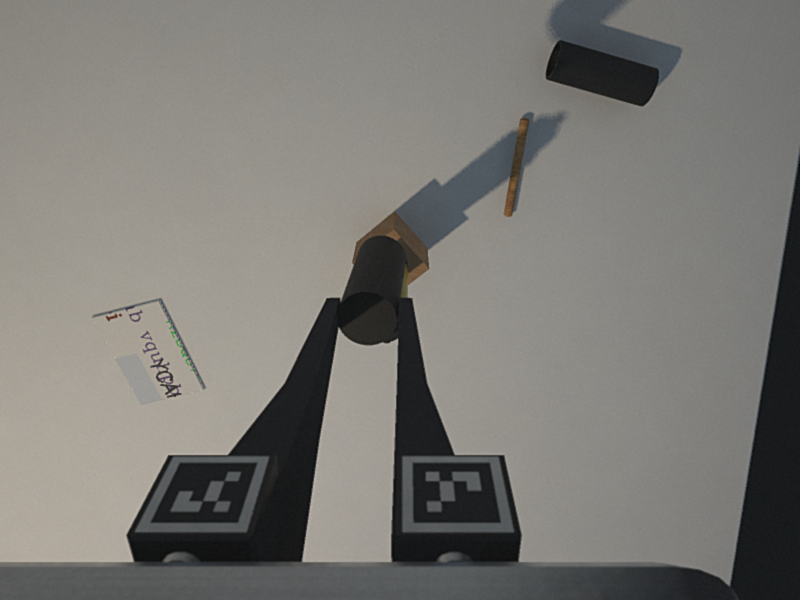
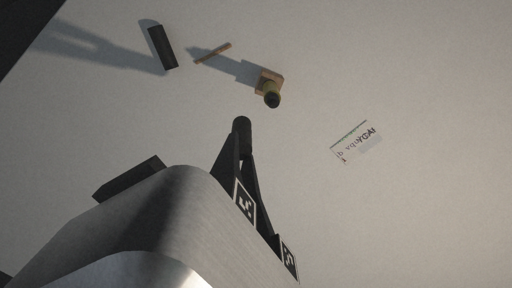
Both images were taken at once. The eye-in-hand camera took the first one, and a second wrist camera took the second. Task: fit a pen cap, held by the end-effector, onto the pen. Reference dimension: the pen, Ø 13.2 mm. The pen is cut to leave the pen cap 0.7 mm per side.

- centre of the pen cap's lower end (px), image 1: (381, 258)
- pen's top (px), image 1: (386, 339)
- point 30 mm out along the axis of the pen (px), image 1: (384, 382)
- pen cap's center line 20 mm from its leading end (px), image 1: (376, 280)
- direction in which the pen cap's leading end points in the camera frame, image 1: [0.06, -0.44, 0.90]
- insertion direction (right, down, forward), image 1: [0.00, -0.44, 0.90]
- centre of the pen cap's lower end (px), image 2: (241, 124)
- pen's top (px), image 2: (273, 105)
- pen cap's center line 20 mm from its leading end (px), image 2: (241, 134)
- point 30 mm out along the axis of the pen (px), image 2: (276, 116)
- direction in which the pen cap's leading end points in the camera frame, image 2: [-0.03, -0.49, 0.87]
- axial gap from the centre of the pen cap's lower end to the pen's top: 1 mm
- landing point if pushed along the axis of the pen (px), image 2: (242, 123)
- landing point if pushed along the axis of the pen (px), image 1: (382, 256)

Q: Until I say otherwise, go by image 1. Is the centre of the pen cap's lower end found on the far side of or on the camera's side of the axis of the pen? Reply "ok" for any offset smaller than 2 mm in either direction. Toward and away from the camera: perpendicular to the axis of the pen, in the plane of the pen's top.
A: camera's side

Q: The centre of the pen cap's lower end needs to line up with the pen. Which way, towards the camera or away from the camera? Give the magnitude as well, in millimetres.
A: 34 mm away

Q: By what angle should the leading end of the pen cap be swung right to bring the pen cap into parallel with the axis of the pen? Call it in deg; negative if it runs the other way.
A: -3

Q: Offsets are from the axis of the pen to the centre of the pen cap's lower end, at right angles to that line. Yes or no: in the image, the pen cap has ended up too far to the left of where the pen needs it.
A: Yes

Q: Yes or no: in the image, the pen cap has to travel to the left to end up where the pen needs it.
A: No

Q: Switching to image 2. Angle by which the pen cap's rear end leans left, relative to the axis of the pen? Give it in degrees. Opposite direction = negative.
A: -1

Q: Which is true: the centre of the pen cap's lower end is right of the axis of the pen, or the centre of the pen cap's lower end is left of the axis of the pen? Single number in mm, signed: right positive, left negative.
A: -30

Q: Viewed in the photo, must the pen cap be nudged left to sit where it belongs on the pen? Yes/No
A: No
